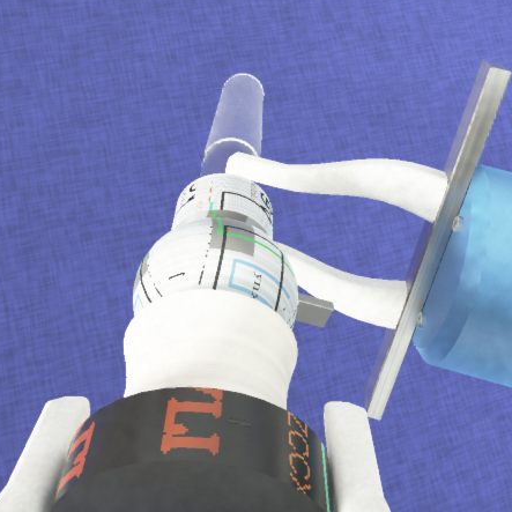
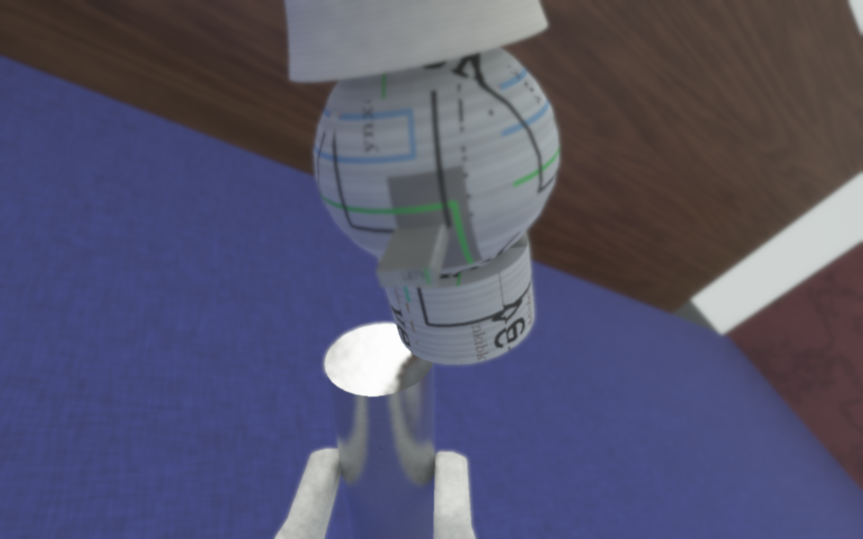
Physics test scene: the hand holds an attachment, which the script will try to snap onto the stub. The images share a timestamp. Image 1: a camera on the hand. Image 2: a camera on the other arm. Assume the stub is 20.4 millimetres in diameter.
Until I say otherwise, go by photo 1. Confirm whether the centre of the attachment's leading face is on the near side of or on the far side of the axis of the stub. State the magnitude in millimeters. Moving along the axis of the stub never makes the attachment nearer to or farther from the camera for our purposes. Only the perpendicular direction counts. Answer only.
15.8 mm to the near side
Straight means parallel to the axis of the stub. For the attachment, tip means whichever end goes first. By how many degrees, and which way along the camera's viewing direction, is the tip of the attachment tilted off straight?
10° toward the camera
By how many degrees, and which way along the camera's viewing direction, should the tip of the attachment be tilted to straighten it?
10° away from the camera
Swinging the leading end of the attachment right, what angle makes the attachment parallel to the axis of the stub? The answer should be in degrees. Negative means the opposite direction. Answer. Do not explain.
2
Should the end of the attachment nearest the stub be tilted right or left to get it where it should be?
right
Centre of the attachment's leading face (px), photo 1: x=224, y=212
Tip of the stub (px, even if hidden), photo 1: x=217, y=248
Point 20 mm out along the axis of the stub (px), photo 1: x=210, y=289
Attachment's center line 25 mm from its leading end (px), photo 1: x=217, y=281
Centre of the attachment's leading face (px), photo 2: x=464, y=317
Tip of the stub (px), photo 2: x=379, y=356
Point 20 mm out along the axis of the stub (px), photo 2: x=372, y=262
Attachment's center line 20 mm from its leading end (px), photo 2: x=446, y=217
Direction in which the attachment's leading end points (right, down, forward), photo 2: [0.18, 0.84, 0.51]
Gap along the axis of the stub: 8.7 mm
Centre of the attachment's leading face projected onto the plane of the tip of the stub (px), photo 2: x=463, y=355
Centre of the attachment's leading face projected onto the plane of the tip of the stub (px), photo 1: x=226, y=198
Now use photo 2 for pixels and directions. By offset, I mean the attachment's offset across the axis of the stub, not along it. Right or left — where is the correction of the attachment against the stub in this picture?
Left
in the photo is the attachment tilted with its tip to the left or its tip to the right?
right
